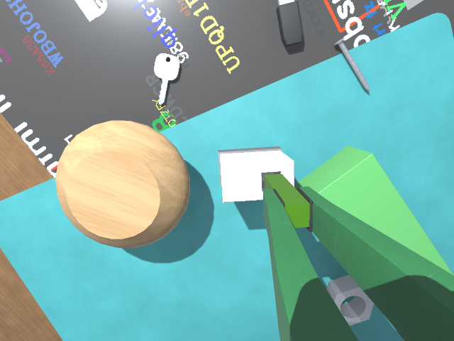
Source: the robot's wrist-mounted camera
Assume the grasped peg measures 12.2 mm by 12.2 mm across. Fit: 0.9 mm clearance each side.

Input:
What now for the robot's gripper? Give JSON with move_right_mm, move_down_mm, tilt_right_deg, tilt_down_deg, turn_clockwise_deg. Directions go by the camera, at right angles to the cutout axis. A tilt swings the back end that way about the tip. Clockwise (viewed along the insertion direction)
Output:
{"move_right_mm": -0.6, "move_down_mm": 0.0, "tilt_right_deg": 0, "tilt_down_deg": 0, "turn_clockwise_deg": 0}
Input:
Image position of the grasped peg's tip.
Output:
[273, 183]
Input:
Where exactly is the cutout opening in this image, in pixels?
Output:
[271, 181]
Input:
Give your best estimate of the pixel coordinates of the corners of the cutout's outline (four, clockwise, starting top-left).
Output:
[261, 172], [281, 171], [281, 190], [262, 191]
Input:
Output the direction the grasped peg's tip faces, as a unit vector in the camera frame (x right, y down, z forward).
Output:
[-0.04, -0.23, 0.97]
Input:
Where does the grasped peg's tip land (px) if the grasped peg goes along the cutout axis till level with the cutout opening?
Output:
[272, 181]
